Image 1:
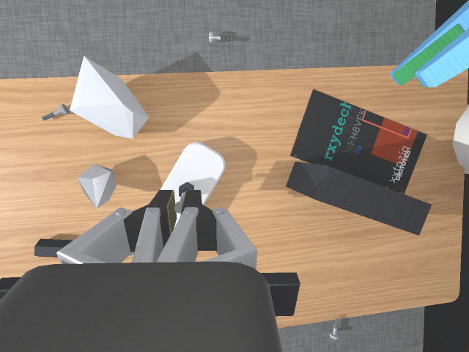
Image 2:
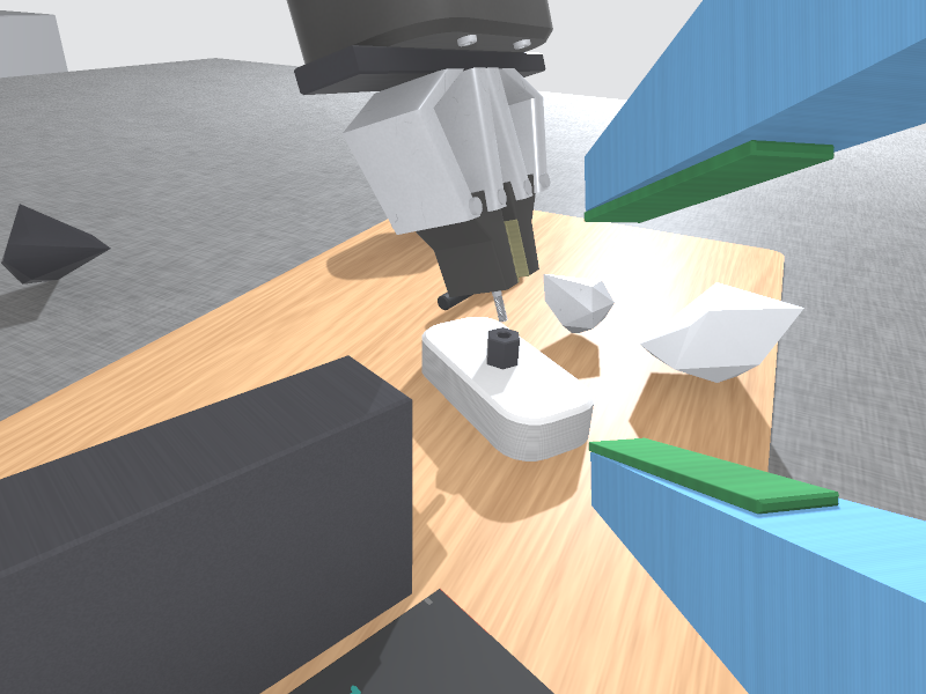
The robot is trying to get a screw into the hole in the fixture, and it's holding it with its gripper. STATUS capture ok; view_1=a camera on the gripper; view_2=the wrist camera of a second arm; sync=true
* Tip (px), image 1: [184, 194]
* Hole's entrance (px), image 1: [186, 191]
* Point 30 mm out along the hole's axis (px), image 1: [181, 200]
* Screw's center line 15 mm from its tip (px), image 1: [180, 207]
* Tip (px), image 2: [503, 321]
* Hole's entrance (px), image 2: [503, 334]
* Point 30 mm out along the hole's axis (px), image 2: [510, 245]
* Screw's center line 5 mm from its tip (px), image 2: [499, 306]
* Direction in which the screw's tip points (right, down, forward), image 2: [0.24, 0.94, 0.26]
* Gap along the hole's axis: 4 mm
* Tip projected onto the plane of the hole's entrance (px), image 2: [502, 333]
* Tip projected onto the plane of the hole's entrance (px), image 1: [184, 193]
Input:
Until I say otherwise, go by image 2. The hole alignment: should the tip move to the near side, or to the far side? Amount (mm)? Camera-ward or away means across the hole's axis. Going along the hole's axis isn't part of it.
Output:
Near side, 1 mm
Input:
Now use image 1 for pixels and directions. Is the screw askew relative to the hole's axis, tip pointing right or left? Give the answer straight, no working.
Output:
Right
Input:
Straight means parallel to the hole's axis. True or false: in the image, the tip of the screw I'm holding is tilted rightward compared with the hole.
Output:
True
